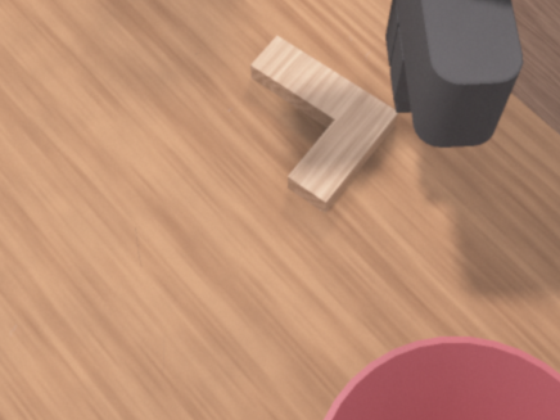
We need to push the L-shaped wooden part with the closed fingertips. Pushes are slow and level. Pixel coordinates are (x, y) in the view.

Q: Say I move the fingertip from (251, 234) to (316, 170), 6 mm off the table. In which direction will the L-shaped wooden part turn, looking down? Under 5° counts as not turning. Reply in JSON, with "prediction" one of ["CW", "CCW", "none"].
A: {"prediction": "CCW"}
